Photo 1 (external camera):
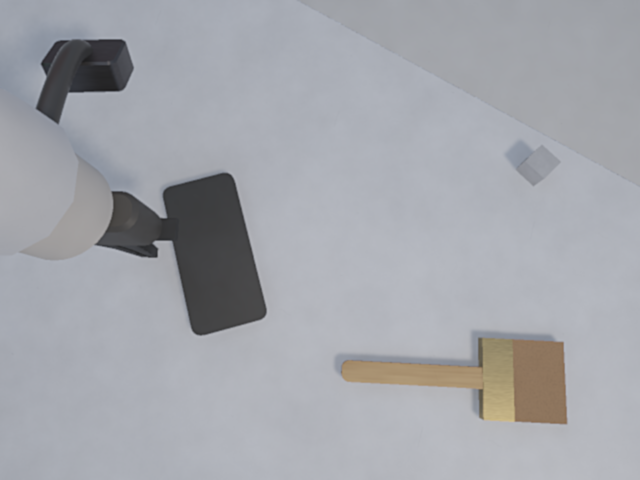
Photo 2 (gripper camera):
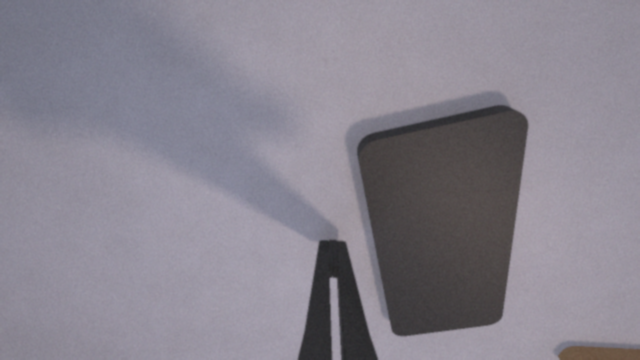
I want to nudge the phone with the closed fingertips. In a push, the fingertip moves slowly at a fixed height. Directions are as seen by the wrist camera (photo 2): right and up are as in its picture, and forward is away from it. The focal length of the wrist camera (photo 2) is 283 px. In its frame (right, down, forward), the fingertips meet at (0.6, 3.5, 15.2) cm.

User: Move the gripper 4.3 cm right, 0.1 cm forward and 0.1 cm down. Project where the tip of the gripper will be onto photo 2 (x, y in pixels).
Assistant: (411, 247)

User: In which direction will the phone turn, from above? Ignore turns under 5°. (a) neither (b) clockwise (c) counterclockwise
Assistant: a
